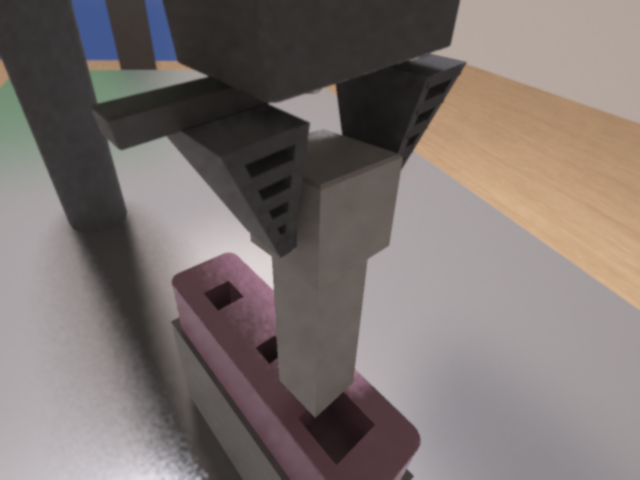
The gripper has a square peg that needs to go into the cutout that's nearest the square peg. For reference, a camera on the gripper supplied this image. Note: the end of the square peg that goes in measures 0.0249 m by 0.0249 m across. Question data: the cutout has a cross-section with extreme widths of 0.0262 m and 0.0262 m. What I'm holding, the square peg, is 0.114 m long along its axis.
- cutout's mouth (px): (336, 421)
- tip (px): (316, 381)
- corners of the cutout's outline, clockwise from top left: (297, 418), (336, 384), (375, 424), (336, 465)
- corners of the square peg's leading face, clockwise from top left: (279, 380), (317, 350), (353, 382), (315, 417)
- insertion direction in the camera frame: [-0.09, 0.80, 0.59]
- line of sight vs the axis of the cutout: 26.2 degrees
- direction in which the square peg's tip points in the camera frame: [-0.03, 0.84, 0.54]
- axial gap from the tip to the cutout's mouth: 14 mm
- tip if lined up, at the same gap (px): (340, 407)
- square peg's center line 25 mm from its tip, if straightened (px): (321, 350)
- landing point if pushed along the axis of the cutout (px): (314, 396)

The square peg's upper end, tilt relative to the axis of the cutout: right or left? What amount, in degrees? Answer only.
left, 4.5 degrees

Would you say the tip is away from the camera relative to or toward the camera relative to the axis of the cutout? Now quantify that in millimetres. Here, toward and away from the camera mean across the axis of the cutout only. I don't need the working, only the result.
away, 10 mm

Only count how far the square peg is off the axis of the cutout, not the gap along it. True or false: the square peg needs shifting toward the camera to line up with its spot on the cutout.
True

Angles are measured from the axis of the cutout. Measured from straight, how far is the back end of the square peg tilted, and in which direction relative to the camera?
3.0°, away from the camera
